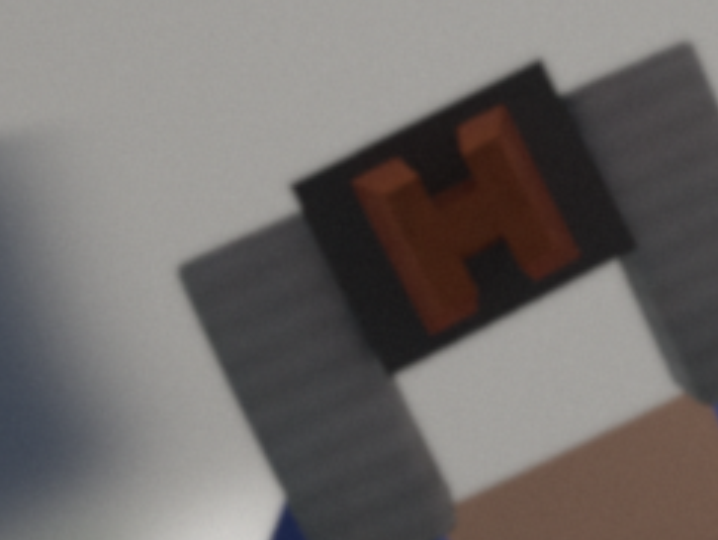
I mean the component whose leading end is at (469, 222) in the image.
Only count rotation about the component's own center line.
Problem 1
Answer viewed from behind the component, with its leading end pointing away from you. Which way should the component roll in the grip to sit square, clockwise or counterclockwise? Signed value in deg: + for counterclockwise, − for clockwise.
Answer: +3

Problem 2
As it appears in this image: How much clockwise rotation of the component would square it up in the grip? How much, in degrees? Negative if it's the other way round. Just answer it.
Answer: +3

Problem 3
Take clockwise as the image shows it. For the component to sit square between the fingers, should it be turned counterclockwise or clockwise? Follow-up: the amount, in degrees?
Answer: Clockwise, 3 degrees

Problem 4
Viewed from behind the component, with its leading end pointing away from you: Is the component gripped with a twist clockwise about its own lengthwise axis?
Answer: Yes
